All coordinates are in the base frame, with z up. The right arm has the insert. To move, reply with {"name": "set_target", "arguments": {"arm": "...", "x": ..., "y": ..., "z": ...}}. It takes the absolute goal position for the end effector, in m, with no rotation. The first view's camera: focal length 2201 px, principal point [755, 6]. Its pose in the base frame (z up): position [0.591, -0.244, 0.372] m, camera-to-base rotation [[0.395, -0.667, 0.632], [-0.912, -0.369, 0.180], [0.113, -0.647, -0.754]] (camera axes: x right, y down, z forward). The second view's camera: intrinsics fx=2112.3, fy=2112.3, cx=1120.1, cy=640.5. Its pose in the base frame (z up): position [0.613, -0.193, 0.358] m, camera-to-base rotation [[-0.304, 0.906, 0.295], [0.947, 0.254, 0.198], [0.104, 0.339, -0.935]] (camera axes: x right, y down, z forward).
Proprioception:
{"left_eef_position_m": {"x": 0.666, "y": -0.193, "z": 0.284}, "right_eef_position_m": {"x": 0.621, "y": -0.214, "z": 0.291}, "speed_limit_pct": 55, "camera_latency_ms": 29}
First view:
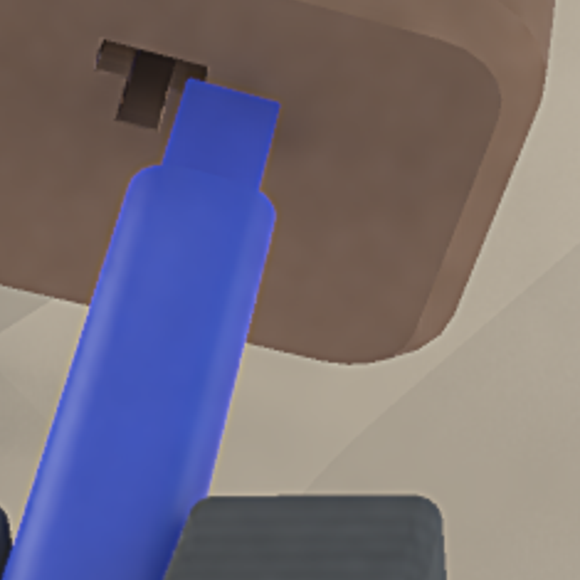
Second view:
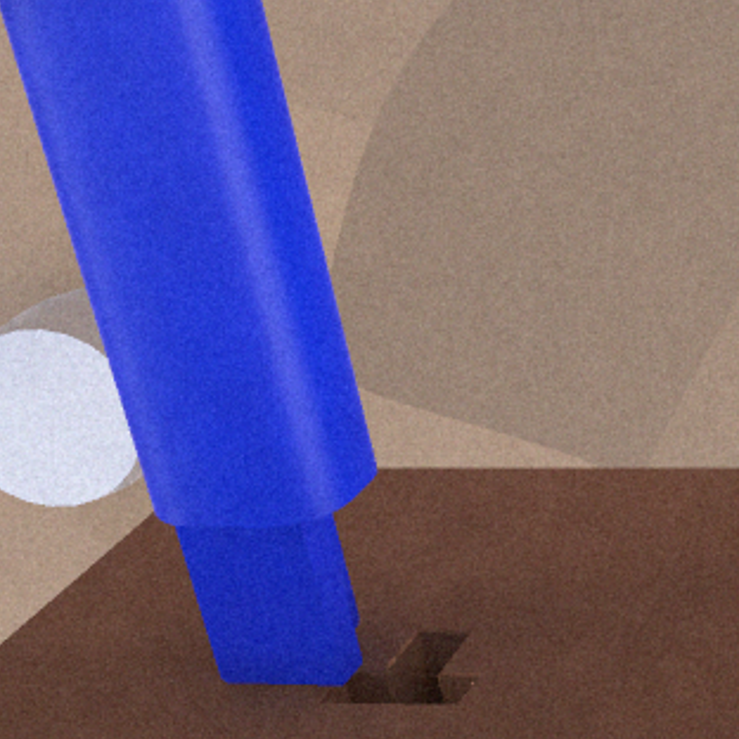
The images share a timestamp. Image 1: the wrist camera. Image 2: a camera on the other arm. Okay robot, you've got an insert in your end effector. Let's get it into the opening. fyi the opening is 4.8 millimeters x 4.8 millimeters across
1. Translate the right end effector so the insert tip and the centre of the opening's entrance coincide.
{"name": "set_target", "arguments": {"arm": "right", "x": 0.620, "y": -0.210, "z": 0.292}}
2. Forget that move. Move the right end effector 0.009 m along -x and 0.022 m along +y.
{"name": "set_target", "arguments": {"arm": "right", "x": 0.612, "y": -0.192, "z": 0.291}}
